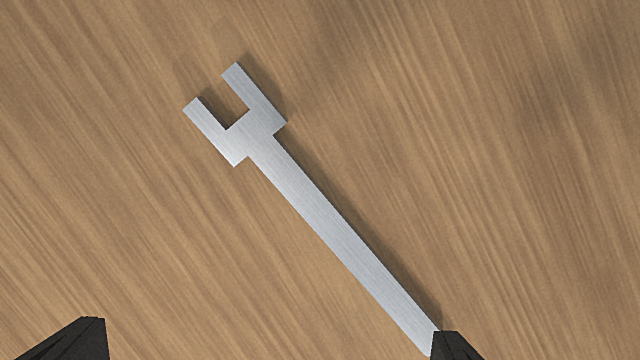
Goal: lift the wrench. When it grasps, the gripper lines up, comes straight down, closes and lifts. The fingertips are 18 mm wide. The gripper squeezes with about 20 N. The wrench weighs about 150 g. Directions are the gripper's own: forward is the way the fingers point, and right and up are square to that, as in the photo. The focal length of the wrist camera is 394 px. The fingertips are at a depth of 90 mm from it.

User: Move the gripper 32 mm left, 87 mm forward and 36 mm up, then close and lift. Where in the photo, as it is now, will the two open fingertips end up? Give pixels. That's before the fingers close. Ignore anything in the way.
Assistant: (132, 131) and (307, 138)

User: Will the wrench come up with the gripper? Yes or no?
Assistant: Yes
